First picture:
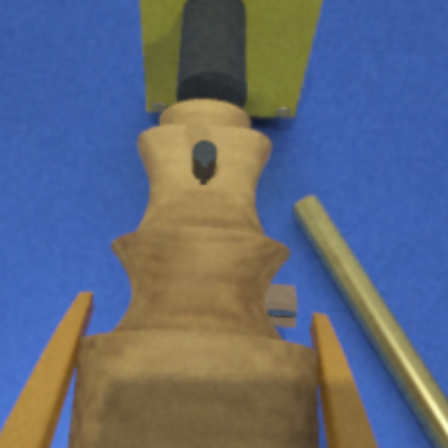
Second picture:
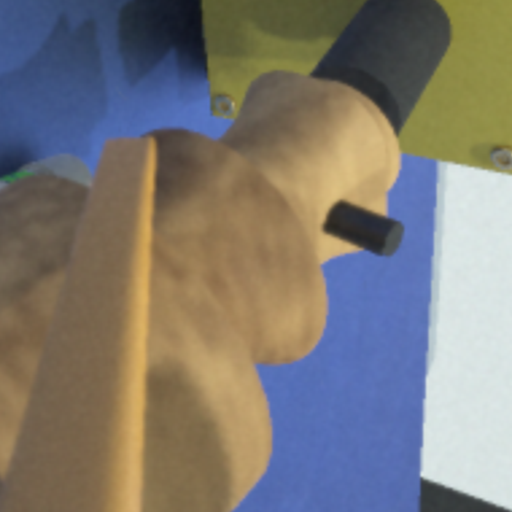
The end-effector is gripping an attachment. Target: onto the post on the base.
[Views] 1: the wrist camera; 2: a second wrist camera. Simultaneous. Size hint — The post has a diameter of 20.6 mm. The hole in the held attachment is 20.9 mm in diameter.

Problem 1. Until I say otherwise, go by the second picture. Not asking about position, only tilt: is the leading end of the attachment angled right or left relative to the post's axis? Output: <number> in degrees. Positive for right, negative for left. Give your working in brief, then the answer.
Leading end at (339, 139)
50 mm back along its center line: (162, 295)
If it were straight, that would be at (220, 318)
The difference has a component of 61.6 px left
At about 6.83 px/mm, that's 61.6 / 6.83 = 9.0 mm
Its tail end leans asin(9.0 / 50) = 10° that way, so its leading end points right
Final answer: +10
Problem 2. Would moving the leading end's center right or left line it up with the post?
left
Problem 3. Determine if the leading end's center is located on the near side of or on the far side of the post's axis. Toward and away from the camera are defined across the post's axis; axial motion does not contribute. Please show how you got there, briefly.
The second picture: leading end at (339, 139), post at (348, 112)
The first picture: leading end at (204, 122), post at (211, 96)
Let g be the gap along the axis, d the offset away from the second picture's camera, and s the offset to the right in the second picture
s ≈ 1.4 mm
In the second picture it looks 5.0 mm out along the axis: 0.6 g + 0.8 d = 5.0
In the first picture it looks -1.6 mm across the axis (right is positive): 0.88 d + 0.48 s = -1.6
Solving: g = 11.8 mm, d = -2.6 mm
Final answer: near side
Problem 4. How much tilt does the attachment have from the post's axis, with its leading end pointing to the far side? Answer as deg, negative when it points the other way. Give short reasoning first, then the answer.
If it were straight, the attachment would be seen about 39° from end-on
It's seen about 45° from end-on
Its tail end leans 45 - 39 = 6° to the far side, so its leading end points to the near side
Final answer: -6
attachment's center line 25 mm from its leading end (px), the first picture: (201, 207)
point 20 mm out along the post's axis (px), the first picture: (209, 151)
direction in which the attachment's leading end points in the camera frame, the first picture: [0.05, -0.92, 0.40]
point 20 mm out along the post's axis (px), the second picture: (310, 168)
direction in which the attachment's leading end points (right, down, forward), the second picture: [0.68, -0.44, 0.58]
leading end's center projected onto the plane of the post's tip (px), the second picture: (360, 107)
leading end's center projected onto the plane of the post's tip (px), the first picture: (206, 90)
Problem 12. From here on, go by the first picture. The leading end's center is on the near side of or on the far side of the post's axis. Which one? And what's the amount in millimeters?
2.4 mm to the near side
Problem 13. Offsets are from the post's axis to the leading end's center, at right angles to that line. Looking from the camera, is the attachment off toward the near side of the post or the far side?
Near side
